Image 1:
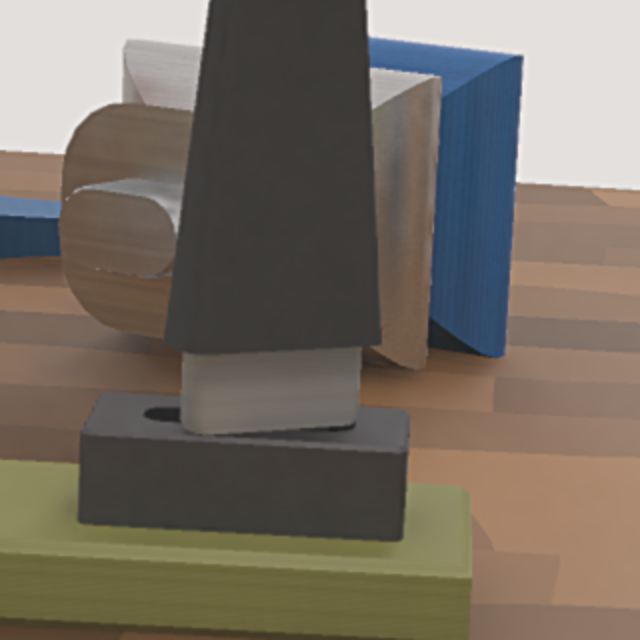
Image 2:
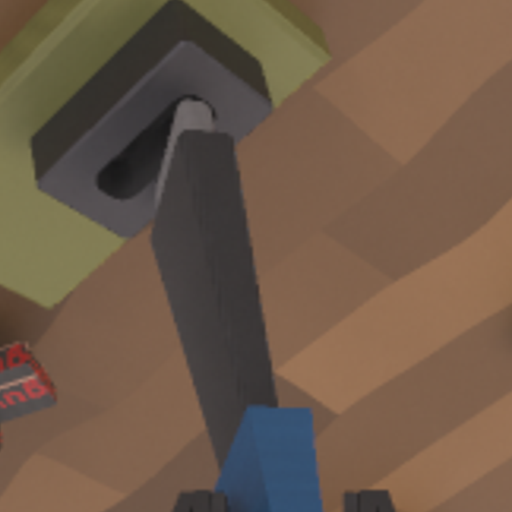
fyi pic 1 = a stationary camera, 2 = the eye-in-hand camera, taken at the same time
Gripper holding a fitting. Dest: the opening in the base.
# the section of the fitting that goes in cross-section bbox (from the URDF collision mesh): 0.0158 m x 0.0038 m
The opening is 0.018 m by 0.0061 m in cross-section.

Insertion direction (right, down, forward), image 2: [-0.23, -0.85, 0.48]
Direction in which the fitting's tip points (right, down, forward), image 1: [-0.07, 0.97, 0.25]
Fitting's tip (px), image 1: (270, 425)
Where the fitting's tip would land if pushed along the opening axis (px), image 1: (269, 426)

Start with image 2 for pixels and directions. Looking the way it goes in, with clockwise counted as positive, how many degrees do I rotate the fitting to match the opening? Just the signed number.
+30.4

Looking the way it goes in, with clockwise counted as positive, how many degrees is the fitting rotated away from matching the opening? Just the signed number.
-30.4
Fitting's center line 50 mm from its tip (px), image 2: (258, 484)
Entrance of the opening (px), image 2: (155, 149)
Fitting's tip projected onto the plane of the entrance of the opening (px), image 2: (180, 150)
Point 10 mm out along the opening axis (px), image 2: (167, 208)
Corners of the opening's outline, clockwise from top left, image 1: (147, 405), (356, 417), (354, 433), (140, 420)
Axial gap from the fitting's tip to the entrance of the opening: 0.2 mm

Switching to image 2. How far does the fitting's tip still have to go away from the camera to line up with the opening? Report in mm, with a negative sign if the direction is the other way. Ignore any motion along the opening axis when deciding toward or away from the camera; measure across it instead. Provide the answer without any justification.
-0.9

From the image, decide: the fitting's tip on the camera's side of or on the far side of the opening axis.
Far side
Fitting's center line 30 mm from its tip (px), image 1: (285, 69)
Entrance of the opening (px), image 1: (250, 418)
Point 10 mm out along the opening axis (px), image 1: (254, 303)
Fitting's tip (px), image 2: (181, 151)
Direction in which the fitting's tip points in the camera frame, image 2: [-0.23, -0.85, 0.48]
